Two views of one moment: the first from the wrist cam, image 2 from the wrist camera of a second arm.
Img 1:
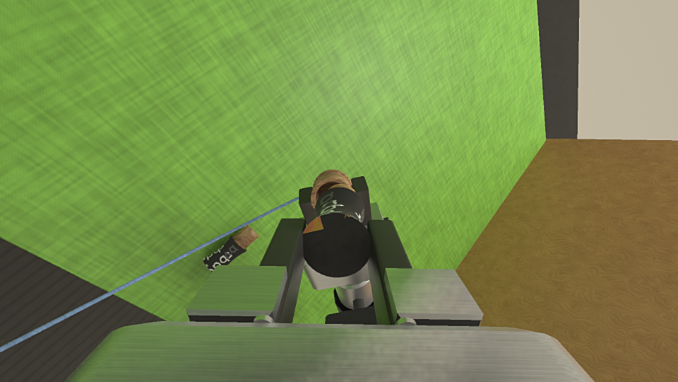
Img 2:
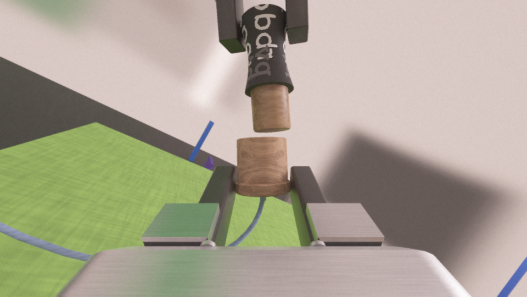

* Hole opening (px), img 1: (331, 198)
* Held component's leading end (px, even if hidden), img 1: (341, 199)
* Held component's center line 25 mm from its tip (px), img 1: (339, 210)
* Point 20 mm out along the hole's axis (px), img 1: (331, 206)
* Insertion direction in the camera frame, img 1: [0.00, -0.24, 0.97]
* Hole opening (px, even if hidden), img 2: (261, 139)
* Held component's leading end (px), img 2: (272, 130)
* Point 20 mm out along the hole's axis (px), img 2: (260, 110)
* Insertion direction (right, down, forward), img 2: [0.03, 1.00, -0.04]
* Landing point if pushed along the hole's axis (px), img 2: (272, 139)
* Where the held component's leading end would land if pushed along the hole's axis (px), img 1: (340, 197)
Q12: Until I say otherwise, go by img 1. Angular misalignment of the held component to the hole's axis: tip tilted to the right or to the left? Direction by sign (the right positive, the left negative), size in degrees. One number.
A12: 2.4
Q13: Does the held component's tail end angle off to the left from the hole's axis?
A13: Yes
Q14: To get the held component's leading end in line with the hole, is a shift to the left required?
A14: Yes
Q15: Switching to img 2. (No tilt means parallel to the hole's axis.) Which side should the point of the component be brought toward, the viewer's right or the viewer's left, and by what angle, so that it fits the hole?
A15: The viewer's left, 2.6°
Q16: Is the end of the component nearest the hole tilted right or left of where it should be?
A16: right
